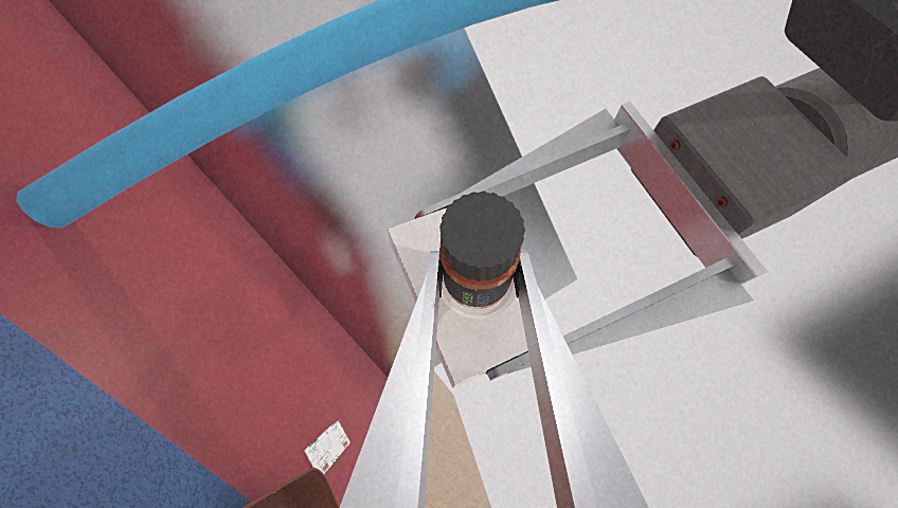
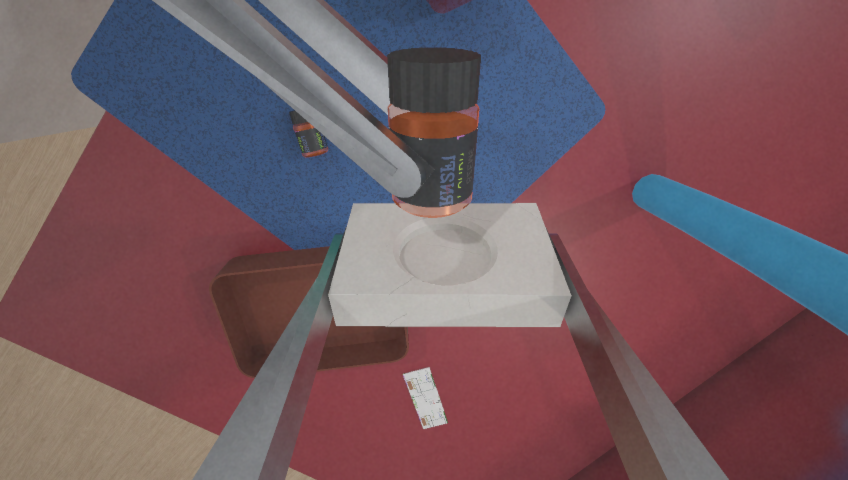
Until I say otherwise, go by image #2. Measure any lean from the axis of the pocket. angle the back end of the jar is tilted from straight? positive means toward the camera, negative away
-5°
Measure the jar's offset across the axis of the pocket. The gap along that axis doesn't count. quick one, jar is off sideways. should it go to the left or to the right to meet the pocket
to the right
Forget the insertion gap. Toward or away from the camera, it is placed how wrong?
Too far away from the camera
